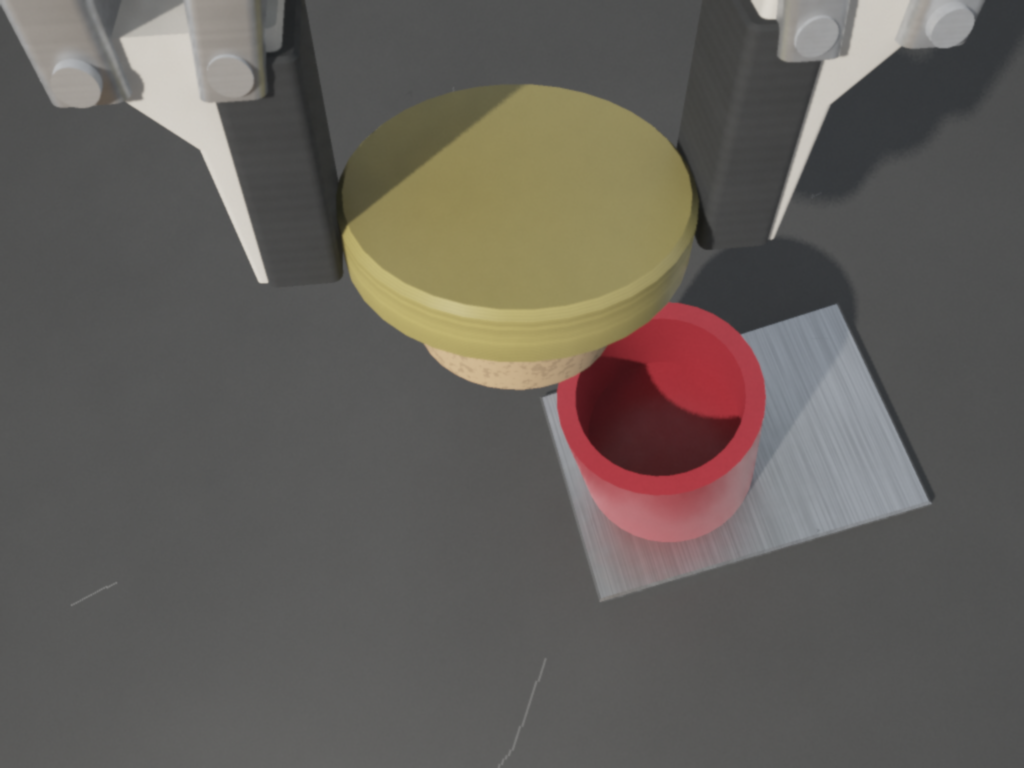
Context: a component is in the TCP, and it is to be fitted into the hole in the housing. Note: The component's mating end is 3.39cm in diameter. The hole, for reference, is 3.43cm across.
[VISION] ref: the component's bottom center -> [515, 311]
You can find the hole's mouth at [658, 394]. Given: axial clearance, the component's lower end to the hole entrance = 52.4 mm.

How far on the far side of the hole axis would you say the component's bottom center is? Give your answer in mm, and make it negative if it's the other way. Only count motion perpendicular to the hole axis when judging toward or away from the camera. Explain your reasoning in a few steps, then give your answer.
Bottom at [515, 311], hole at [658, 394]
Gap along the axis ≈ 52.4 mm
Pushed straight in, it lands at [564, 423]
Its miss has a component of 3.3 px nearer to the camera
Scale that way ≈ 4.59 px/mm
Offset = 3.3 / 4.59 = 0.7 mm
Answer: -0.7
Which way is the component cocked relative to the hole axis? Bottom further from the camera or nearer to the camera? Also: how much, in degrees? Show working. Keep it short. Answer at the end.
If it were straight, the component would be seen about 28° from end-on
It's seen about 43° from end-on
Its rear end leans 43 - 28 = 15° further from the camera, so its bottom points nearer to the camera
Answer: 15° nearer
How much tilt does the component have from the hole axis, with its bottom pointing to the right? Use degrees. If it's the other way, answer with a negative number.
-14
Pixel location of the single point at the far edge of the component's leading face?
[496, 245]
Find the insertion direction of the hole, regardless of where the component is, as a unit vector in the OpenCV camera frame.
[0.19, 0.36, 0.91]
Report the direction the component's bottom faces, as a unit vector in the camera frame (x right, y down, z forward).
[0.00, 0.63, 0.78]
